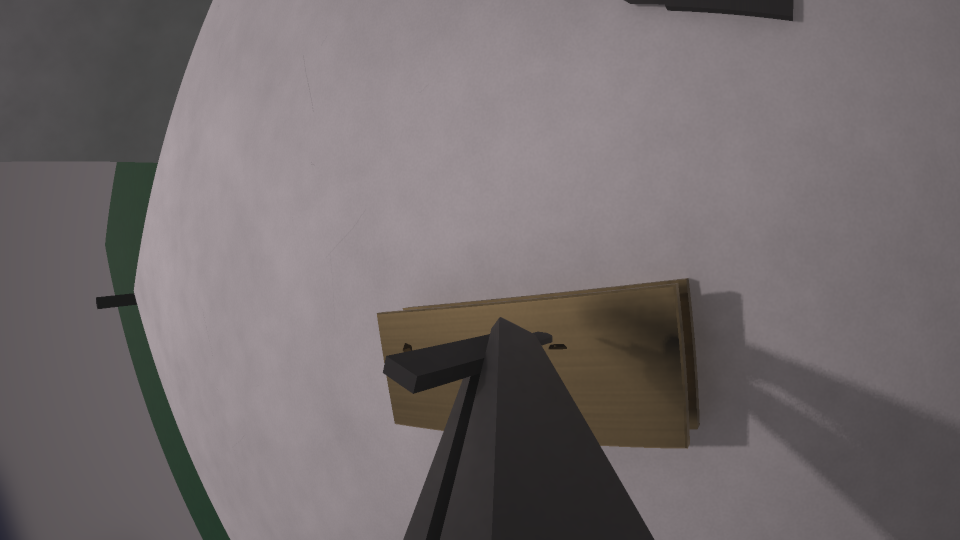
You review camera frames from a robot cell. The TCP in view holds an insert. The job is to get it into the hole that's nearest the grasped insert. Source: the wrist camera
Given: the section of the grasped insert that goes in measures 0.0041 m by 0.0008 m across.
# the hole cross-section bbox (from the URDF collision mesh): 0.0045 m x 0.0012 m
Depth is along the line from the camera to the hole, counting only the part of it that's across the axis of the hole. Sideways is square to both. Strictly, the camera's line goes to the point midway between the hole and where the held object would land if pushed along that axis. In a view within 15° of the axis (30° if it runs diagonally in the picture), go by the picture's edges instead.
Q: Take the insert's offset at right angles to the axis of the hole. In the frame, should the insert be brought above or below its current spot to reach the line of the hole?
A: Below

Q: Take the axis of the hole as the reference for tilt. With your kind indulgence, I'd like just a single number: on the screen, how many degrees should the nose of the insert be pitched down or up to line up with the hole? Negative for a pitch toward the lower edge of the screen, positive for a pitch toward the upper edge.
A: +3°

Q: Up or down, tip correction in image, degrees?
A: Up 3°

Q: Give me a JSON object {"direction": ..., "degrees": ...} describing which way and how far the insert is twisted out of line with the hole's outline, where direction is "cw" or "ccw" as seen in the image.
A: {"direction": "cw", "degrees": 25}

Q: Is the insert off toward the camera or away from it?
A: toward
